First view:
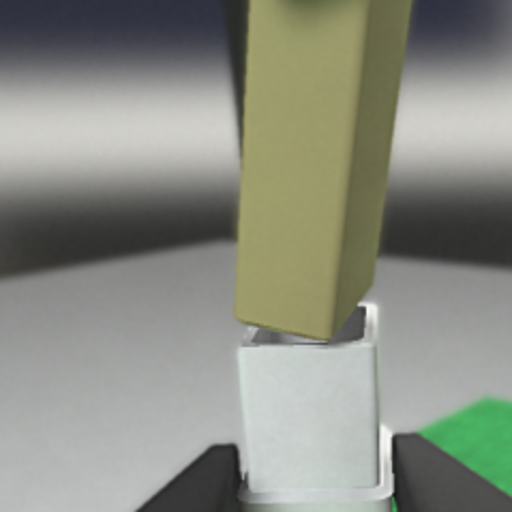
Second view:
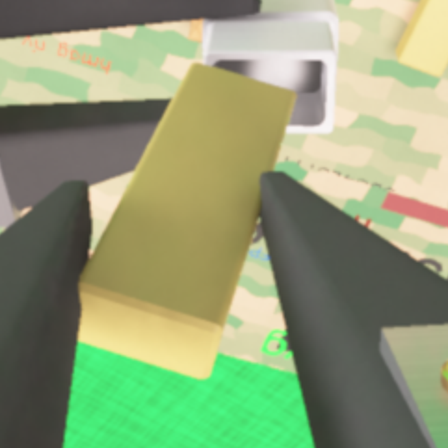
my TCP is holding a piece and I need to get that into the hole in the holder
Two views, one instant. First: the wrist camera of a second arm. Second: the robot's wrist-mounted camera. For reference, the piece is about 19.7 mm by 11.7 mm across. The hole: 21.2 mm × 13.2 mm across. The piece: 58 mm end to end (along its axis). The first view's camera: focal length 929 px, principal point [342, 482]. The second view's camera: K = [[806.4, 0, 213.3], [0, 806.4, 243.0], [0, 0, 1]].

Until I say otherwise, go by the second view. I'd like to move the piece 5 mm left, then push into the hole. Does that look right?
No. That move goes the wrong way. Tilt the piece's back end 10 degrees right and 10 degrees towards the camera, pivoting on its tip. Turn it 13 degrees counterclockwise, as seen from its back end. Move the piece 5 mm right. Then slide it straight in.
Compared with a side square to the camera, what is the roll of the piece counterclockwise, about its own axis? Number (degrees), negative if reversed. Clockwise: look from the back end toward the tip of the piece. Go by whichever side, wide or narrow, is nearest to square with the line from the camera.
7
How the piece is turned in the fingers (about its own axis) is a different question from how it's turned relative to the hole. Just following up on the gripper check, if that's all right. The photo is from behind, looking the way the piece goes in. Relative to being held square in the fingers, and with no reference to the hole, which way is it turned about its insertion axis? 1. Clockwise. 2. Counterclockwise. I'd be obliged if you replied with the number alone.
1
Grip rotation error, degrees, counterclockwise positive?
-11°
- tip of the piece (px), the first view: [306, 305]
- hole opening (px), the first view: [312, 322]
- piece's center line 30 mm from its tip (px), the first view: [333, 26]
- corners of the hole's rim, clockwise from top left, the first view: [269, 307], [366, 304], [363, 341], [248, 344]
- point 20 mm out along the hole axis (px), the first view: [303, 153]
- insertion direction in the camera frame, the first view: [0.04, 0.93, 0.37]
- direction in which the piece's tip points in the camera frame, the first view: [-0.11, 0.83, 0.54]
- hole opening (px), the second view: [269, 93]
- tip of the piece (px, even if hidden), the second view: [238, 100]
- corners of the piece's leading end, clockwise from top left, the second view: [195, 63], [293, 91], [280, 136], [187, 108]
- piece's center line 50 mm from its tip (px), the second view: [159, 294]
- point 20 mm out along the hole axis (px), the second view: [268, 141]
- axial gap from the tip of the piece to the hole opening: 3 mm
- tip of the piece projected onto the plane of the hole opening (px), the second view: [239, 93]
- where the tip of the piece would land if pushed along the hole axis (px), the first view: [308, 332]
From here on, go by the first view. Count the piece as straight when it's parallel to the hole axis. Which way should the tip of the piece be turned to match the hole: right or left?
Right
